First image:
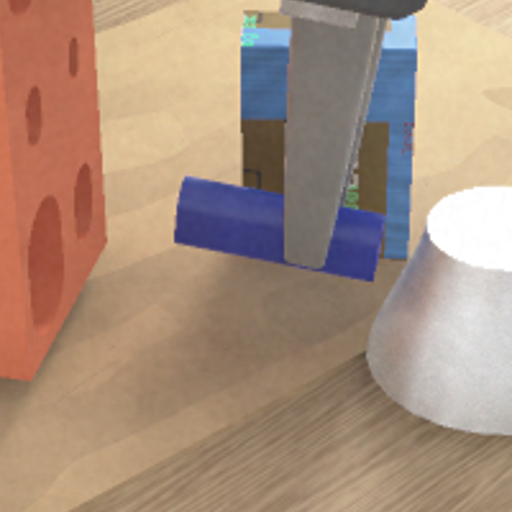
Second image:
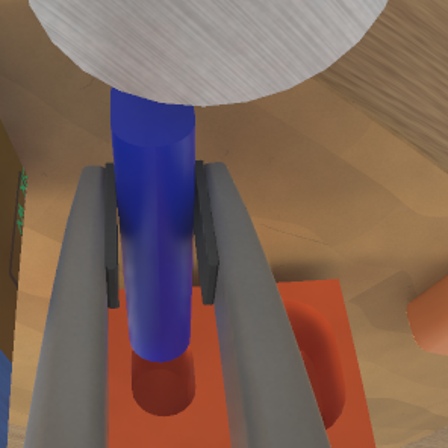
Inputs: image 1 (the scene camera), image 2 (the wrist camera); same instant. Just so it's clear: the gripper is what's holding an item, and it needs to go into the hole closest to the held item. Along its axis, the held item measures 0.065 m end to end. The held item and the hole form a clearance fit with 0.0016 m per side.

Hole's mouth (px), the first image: (83, 202)
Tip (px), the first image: (180, 209)
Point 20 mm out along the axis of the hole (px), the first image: (144, 210)
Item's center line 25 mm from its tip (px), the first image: (257, 224)
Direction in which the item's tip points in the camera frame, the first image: [-0.98, -0.19, -0.01]
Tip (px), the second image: (159, 321)
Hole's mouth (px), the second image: (162, 373)
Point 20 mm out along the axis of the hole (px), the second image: (165, 340)
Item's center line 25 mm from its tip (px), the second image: (156, 254)
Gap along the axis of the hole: 31.4 mm
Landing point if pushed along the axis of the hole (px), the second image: (155, 375)
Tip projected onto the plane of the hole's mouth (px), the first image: (85, 197)
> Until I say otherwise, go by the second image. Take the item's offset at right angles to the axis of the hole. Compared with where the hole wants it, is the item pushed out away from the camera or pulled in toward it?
Pulled in
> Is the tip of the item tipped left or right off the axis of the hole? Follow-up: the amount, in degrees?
3° right
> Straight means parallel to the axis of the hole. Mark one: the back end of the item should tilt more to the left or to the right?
right
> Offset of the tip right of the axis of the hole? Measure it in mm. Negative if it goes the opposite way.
-1.9
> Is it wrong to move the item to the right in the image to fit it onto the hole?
No
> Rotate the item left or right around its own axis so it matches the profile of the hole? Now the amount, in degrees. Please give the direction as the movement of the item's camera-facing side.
0°
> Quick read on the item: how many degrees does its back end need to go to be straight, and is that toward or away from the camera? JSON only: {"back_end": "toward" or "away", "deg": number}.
{"back_end": "toward", "deg": 6}
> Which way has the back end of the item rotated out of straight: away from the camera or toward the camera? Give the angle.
Away from the camera, 6°
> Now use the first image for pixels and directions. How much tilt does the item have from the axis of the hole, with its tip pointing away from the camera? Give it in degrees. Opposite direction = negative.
-5
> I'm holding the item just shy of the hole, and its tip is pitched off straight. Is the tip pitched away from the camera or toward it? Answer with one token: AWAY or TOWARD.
TOWARD
